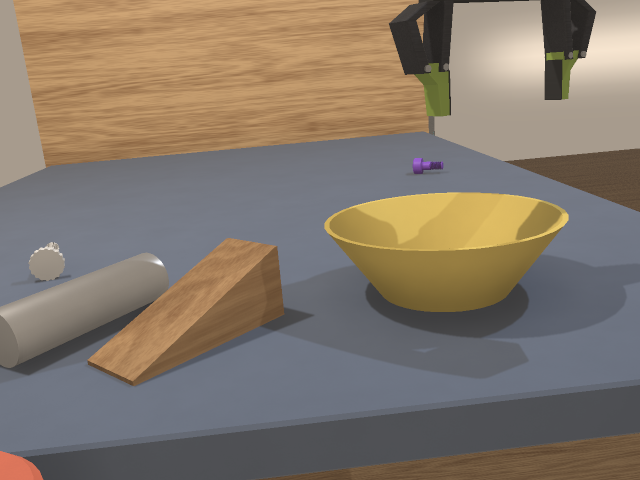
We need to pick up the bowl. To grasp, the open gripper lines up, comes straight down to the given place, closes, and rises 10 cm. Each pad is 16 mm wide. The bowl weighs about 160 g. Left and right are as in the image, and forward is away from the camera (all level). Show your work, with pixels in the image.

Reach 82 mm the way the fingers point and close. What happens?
Open fingertips: (447, 229) and (551, 203)
Their height above the table: 38 mm
Way in: clear.
The fingers overlap it by 15 mm from their tips.
Width at the pads: 17 mm
Once gripped, the pads press on it about 25° from head-on.
Weight: about 160 g
Center of mass: (443, 258), 75 mm horizontally from the middle of where it's gripped
That's more twist than the pads can resist.
Answer: It swings in the fingers, since they grip too far from its center of mass.
